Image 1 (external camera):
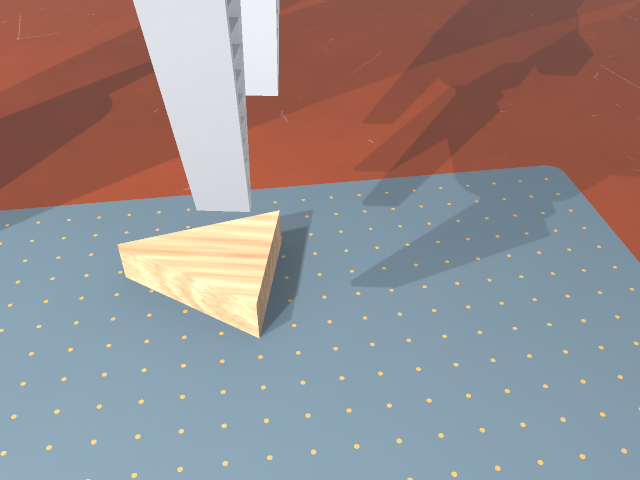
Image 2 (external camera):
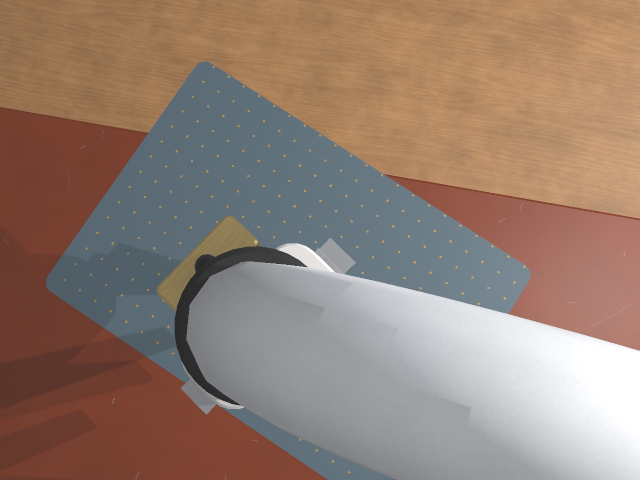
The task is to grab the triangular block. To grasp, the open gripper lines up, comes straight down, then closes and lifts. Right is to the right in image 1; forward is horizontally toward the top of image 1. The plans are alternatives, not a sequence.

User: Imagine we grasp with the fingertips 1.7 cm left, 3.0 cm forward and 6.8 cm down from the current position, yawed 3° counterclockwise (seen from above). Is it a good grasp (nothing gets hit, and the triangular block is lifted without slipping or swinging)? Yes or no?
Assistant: No

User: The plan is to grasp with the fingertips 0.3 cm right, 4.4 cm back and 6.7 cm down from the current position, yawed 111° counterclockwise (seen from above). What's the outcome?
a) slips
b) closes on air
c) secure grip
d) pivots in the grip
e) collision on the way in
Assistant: b

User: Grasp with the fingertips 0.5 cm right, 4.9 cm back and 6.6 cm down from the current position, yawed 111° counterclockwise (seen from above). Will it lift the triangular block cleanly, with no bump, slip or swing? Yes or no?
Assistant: No

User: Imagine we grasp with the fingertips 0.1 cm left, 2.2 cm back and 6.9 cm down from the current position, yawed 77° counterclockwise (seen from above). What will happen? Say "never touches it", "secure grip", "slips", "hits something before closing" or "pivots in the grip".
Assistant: hits something before closing
